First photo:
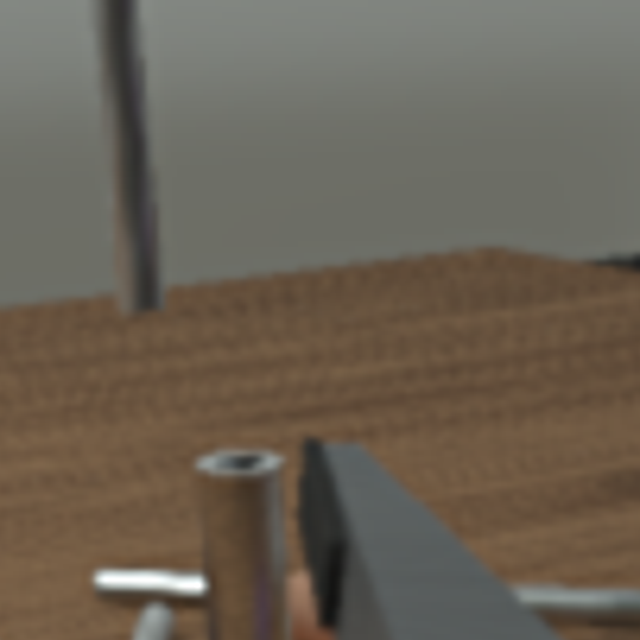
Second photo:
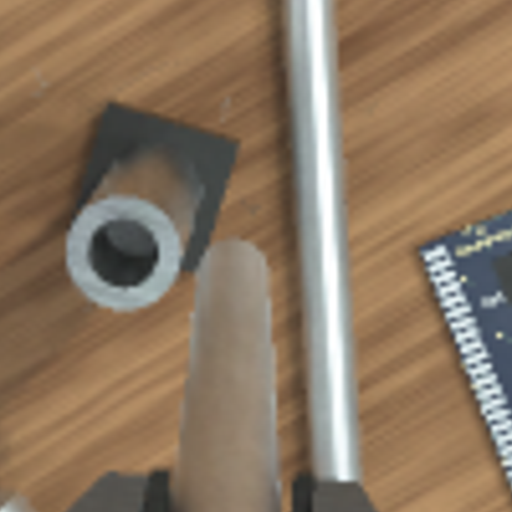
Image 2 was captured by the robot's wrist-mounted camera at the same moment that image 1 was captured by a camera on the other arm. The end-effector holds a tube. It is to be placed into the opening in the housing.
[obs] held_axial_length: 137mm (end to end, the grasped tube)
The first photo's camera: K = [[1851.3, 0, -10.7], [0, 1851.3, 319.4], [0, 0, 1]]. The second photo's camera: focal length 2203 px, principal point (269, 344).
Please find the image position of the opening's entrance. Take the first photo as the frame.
(239, 462)
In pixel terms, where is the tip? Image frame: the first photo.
(142, 309)
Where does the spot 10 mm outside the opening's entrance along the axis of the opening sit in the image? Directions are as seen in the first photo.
(236, 406)
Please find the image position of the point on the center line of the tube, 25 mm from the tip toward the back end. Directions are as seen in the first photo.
(129, 166)
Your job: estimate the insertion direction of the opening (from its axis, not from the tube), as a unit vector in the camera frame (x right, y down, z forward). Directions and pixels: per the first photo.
[0.07, 0.98, 0.16]
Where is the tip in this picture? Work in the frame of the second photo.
(233, 273)
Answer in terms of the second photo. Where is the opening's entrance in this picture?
(123, 253)
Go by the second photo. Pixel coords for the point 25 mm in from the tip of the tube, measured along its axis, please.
(232, 316)
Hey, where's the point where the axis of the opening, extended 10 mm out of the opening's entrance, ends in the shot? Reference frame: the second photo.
(116, 267)
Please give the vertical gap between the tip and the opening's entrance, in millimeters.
28.4
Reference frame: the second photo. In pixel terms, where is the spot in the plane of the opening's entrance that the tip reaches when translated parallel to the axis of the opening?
(240, 233)
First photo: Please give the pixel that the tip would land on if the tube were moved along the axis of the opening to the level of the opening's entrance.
(152, 466)
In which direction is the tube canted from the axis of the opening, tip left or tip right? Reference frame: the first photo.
right
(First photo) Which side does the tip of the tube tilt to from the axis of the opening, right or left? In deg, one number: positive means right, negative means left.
2
